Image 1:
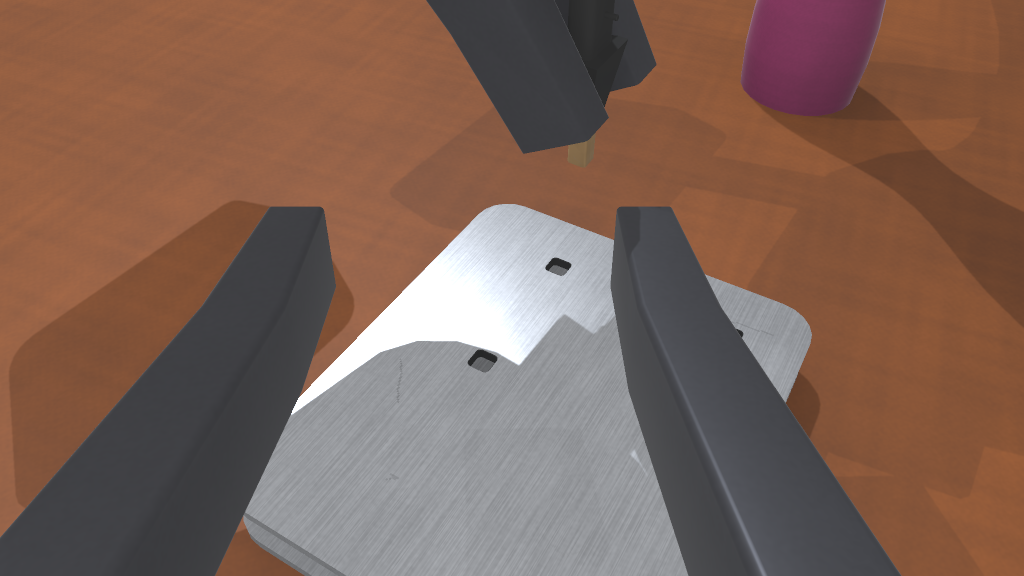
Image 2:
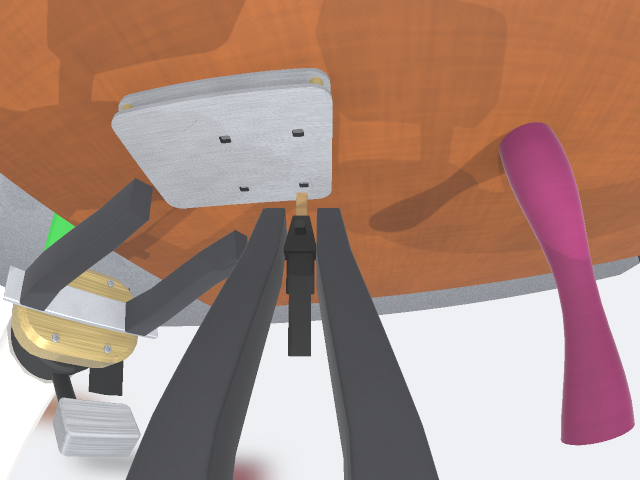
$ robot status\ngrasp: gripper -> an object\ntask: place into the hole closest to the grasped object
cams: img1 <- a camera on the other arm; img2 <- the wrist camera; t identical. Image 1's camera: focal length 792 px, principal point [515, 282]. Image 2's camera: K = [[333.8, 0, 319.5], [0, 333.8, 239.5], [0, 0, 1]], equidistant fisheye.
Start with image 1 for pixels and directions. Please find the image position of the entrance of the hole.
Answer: [558, 266]

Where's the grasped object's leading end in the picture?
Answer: [580, 159]

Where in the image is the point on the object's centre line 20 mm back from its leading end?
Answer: [587, 64]

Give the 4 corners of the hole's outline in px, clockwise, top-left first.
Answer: [554, 256], [572, 264], [562, 276], [544, 269]

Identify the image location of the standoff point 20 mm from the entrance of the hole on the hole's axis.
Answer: [563, 191]

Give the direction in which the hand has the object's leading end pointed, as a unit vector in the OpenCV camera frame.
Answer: [0.00, 0.68, 0.73]

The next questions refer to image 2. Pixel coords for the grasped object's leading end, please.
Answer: [301, 195]

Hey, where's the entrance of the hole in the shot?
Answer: [298, 133]

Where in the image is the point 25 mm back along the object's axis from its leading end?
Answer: [300, 260]

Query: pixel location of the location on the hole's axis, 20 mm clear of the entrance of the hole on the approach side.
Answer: [298, 173]

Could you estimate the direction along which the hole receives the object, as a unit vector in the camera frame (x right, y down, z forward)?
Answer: [-0.05, -0.91, 0.41]

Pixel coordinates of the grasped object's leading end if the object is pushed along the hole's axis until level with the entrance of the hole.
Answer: [300, 137]

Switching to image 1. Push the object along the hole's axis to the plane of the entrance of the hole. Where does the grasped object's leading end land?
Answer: [571, 268]

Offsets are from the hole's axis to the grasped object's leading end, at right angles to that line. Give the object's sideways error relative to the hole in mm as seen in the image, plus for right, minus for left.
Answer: +2.8 mm

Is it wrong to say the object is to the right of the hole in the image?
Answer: No

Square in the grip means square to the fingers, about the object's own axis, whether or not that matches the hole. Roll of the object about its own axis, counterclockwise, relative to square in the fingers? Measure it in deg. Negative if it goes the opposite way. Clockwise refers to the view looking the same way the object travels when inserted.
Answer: 0

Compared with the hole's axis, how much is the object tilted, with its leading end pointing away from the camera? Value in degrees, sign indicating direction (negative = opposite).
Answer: 3

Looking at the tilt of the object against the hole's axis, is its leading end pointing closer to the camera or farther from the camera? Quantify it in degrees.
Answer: 3° farther

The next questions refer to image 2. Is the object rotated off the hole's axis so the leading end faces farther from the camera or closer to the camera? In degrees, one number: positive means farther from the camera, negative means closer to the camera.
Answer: -1
